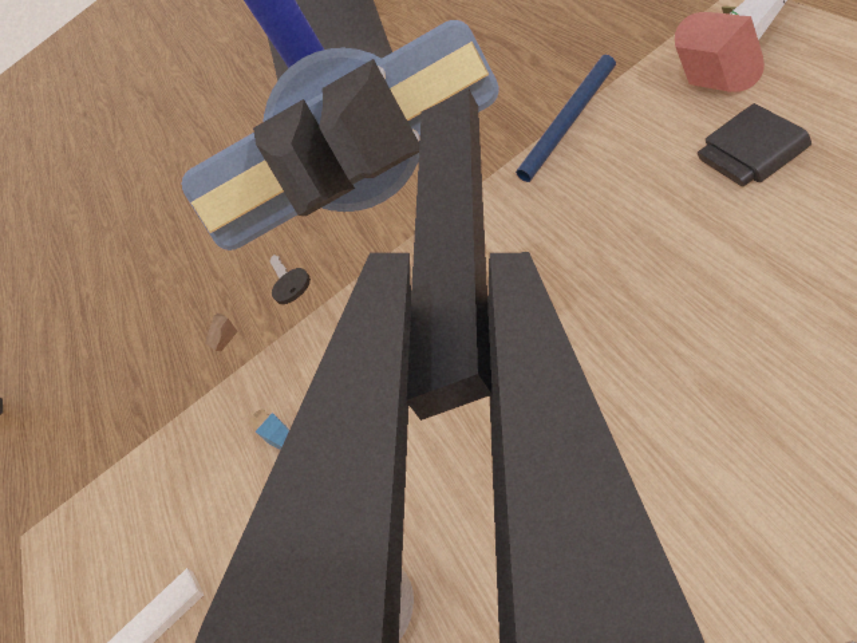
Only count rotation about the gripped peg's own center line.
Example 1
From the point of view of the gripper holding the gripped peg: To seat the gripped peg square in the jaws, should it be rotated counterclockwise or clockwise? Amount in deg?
clockwise, 27 deg
